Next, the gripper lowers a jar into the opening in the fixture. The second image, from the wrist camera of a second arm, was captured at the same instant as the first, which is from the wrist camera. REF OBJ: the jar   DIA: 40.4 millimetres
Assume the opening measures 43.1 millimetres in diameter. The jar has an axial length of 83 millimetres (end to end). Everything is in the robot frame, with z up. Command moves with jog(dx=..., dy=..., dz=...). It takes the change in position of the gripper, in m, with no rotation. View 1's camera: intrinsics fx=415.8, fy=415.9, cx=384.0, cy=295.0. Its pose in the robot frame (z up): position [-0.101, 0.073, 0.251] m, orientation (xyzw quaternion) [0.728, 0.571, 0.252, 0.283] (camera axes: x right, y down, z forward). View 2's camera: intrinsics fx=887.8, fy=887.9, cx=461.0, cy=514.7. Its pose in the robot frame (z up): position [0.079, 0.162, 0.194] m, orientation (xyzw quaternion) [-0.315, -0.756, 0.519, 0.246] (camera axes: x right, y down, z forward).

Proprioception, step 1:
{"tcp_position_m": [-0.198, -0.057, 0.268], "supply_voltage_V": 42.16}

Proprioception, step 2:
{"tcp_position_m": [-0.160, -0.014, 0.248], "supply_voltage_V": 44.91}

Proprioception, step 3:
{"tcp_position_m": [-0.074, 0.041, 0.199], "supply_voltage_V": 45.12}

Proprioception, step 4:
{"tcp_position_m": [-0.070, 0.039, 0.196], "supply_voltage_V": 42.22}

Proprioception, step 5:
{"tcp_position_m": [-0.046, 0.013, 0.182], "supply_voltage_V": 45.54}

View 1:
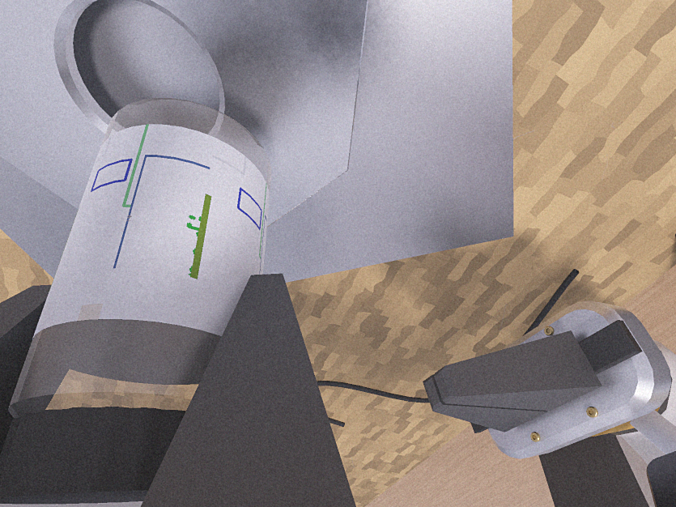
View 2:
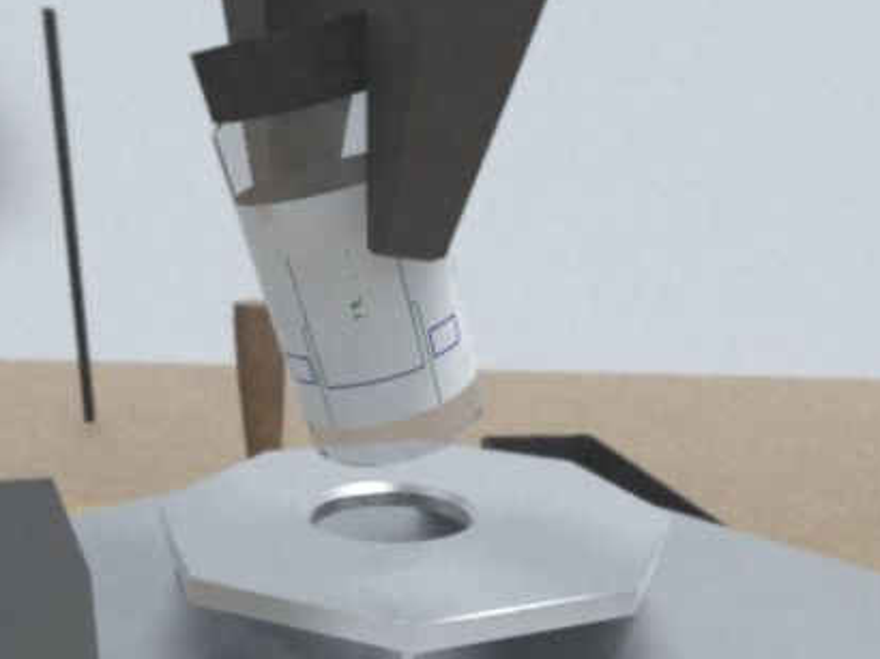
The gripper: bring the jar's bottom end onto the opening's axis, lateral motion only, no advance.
jog(dx=-0.014, dy=-0.018, dz=0.000)
